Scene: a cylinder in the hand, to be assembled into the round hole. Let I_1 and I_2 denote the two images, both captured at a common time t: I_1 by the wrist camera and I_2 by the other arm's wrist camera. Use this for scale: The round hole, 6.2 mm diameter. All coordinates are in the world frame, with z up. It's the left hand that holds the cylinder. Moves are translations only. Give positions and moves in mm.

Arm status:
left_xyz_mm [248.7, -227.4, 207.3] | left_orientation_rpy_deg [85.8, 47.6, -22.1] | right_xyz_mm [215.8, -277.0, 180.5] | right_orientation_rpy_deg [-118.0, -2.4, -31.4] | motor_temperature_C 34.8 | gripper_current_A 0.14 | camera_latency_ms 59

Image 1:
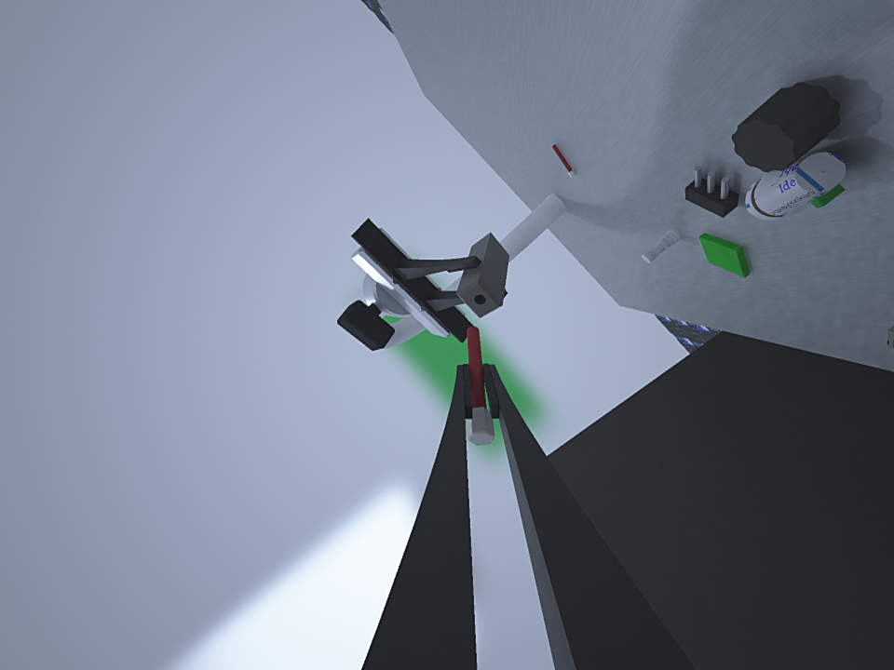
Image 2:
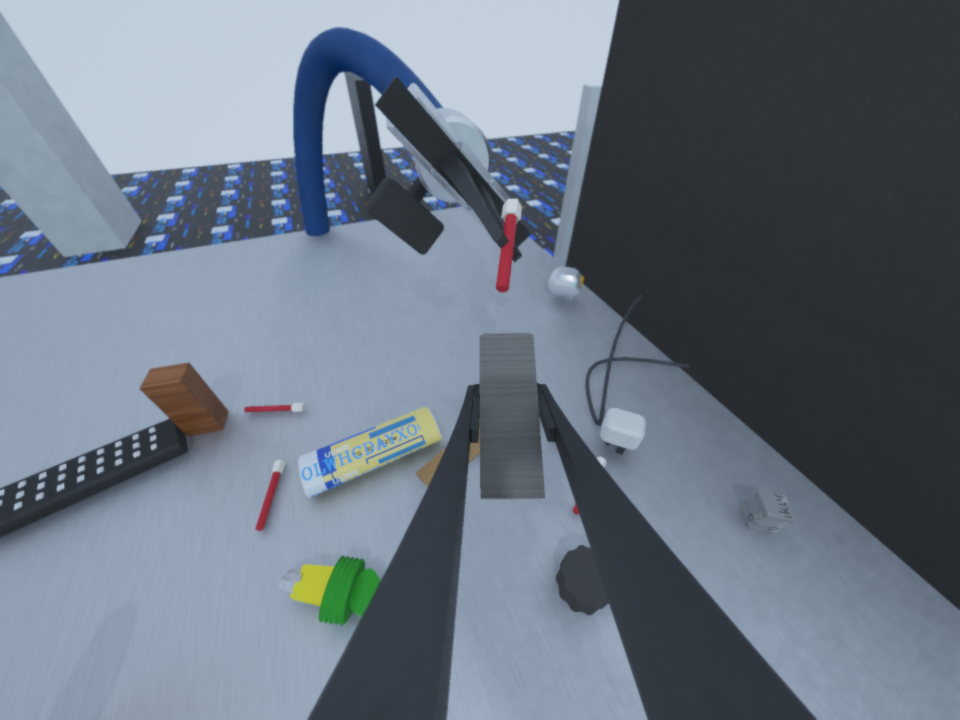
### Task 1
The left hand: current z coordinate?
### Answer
207.3
